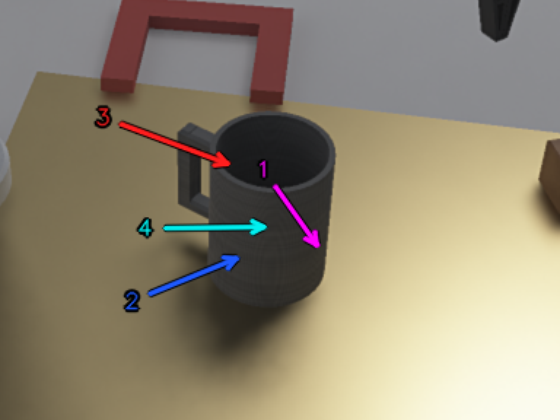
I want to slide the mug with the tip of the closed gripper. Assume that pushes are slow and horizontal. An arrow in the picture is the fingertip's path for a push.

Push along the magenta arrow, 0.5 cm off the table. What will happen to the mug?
It slides, and turns clockwise by about 35° (seen from above).
